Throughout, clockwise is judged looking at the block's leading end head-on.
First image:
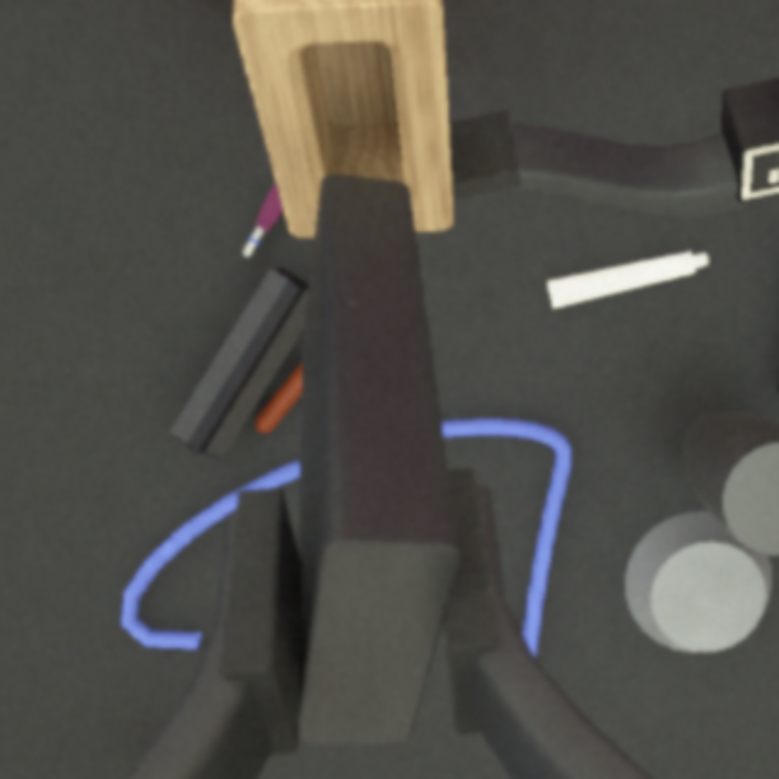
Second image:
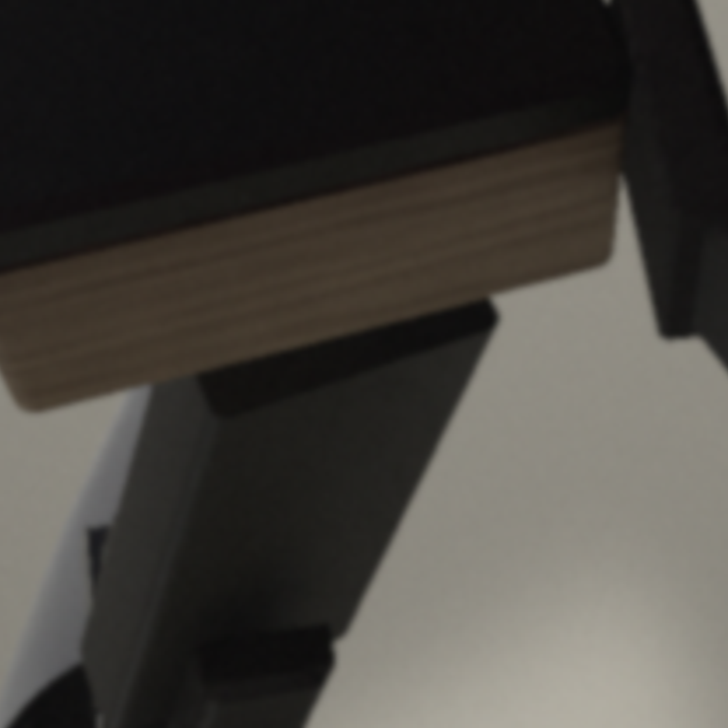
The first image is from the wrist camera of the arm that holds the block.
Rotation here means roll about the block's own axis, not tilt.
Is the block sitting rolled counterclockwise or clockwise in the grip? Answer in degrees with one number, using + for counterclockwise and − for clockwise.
14
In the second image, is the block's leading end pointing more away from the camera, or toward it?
toward
